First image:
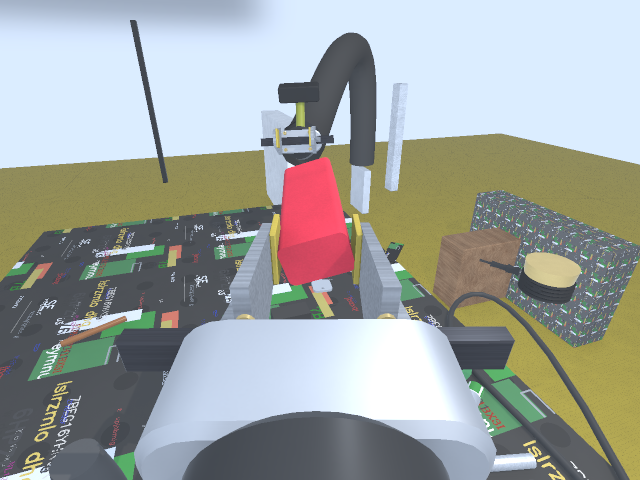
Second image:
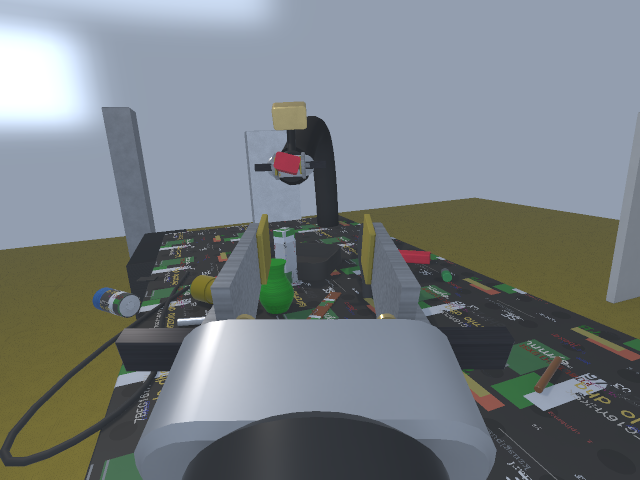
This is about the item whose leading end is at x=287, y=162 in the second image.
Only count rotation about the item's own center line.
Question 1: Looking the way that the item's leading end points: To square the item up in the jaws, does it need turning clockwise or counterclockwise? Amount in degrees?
17° clockwise
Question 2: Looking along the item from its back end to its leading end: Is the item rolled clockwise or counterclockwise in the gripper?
Counterclockwise
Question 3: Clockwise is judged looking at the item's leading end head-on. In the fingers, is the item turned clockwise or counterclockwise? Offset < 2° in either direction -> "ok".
Clockwise
